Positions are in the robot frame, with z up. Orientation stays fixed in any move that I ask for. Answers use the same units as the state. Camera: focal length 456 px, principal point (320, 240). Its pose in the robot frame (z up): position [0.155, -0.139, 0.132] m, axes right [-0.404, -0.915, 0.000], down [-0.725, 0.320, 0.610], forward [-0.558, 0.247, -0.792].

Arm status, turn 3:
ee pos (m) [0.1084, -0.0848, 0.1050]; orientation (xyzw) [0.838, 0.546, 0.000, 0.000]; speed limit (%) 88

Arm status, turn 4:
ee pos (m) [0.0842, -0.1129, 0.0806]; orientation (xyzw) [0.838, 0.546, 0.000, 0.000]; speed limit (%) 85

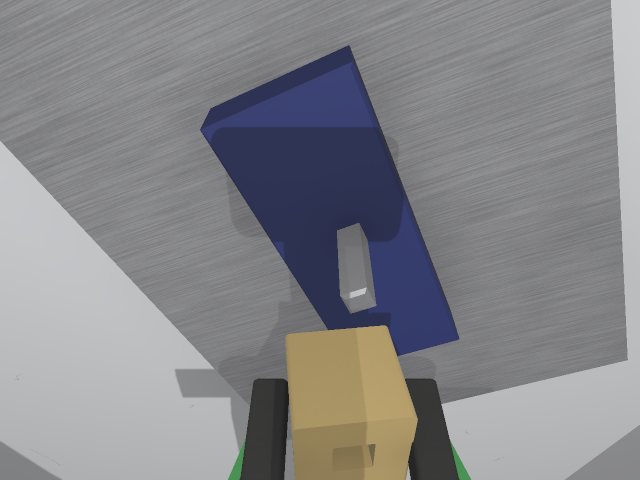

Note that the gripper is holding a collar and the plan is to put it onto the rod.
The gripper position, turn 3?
[0.1084, -0.0848, 0.1050]

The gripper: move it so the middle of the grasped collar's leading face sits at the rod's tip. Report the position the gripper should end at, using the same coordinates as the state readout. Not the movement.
[0.0849, -0.1191, 0.0669]

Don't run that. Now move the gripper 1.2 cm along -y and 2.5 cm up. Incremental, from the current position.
[0.0000, -0.0120, 0.0250]
